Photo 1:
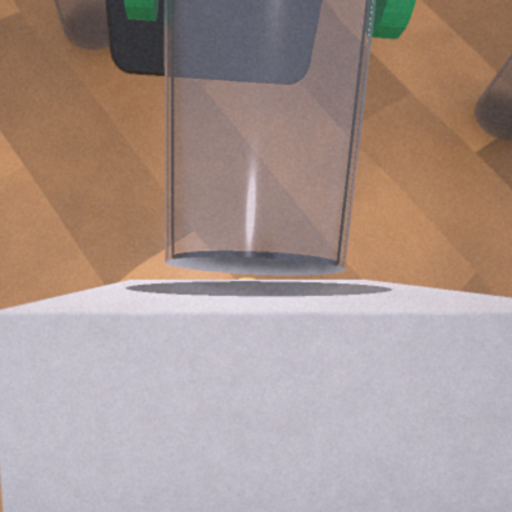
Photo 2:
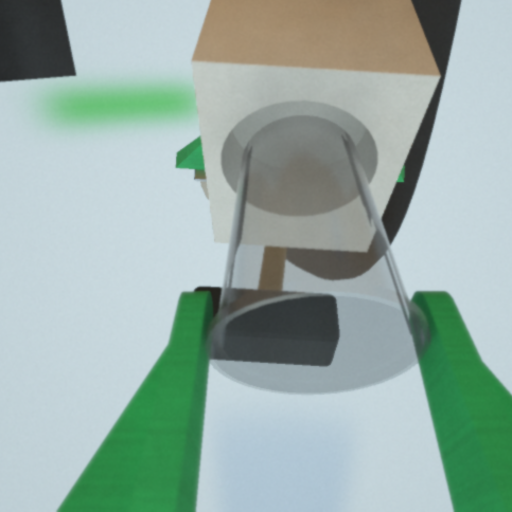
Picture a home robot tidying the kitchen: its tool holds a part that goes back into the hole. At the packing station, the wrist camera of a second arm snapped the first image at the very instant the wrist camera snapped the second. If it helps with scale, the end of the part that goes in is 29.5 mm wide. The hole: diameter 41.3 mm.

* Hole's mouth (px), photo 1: (255, 286)
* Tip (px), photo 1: (253, 267)
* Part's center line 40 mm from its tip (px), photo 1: (267, 17)
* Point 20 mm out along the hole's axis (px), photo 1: (257, 156)
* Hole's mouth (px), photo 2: (298, 167)
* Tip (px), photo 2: (299, 166)
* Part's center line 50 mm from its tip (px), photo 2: (315, 352)
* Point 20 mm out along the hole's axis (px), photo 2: (297, 226)
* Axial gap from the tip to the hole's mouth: 3 mm
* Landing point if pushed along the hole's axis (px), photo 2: (299, 158)
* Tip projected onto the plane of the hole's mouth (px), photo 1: (253, 285)
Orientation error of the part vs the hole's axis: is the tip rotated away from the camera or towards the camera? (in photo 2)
Away
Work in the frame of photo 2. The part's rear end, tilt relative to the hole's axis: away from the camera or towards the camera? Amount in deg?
Towards, 5°
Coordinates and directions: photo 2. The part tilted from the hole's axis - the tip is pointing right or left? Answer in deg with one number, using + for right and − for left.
-3
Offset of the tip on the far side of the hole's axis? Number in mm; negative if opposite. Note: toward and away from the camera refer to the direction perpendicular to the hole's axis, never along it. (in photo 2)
-3
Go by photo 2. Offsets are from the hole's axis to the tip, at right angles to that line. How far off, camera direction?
3 mm too close to the camera.
